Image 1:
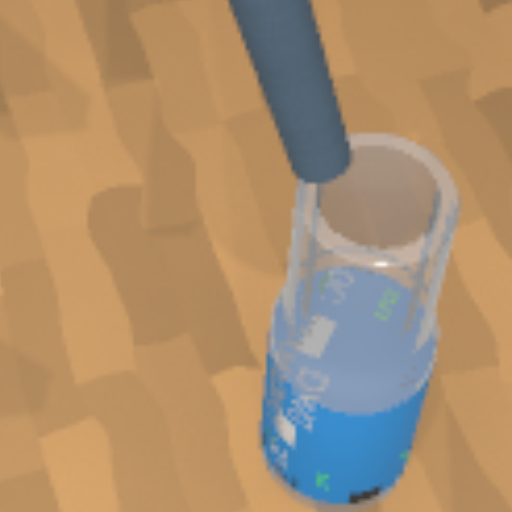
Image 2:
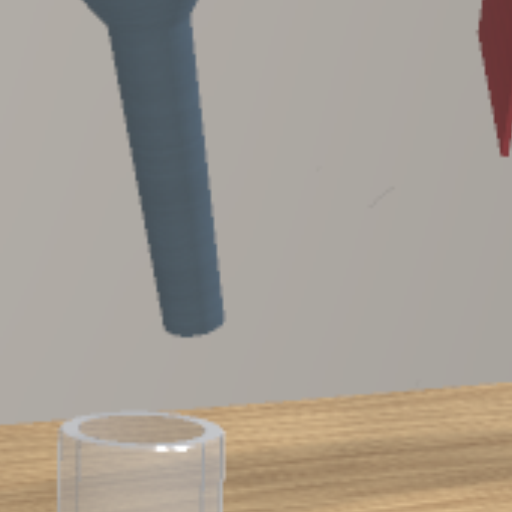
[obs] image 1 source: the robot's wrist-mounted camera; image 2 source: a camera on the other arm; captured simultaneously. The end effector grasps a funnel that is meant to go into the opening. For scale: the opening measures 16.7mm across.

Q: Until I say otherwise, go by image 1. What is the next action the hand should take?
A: Swing the funnel's top 18 degrees right and 8 degrees closer to the camera, pivoting on its bottom. Move the funnel 7.7 mm right and 7.2 mm farther from the camera. Then slide it straight in.
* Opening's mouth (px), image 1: [378, 195]
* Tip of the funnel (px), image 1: [321, 161]
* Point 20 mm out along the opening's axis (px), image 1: [394, 102]
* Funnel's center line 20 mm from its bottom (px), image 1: [282, 38]
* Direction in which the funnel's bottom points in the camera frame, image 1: [0.29, 0.75, 0.59]
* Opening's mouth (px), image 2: [141, 428]
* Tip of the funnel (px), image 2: [194, 322]
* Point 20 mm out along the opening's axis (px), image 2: [145, 275]
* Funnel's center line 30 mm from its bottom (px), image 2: [159, 91]
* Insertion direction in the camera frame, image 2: [-0.03, 0.98, 0.21]
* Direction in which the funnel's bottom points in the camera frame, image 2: [0.13, 0.86, 0.50]
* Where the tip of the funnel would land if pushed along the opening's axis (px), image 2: [190, 445]
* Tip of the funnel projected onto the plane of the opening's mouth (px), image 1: [313, 231]
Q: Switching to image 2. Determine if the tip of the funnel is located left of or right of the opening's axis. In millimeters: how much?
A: Right, 6.3 mm
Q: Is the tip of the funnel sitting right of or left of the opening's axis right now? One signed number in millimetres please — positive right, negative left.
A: 6.3
